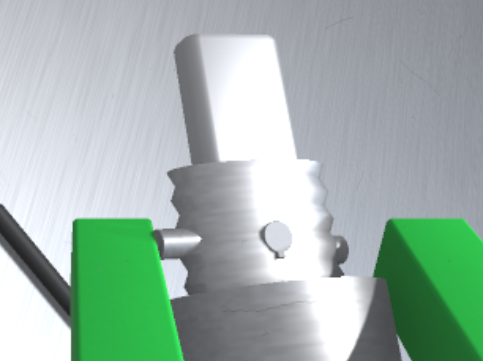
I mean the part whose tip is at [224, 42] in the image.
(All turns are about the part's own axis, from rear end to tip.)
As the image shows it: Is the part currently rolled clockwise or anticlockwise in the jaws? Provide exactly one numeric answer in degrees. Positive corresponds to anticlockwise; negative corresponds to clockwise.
-17
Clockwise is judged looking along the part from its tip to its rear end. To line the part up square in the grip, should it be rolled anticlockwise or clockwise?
clockwise
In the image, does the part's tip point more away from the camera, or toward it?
away
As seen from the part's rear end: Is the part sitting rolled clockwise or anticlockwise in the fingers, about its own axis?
clockwise
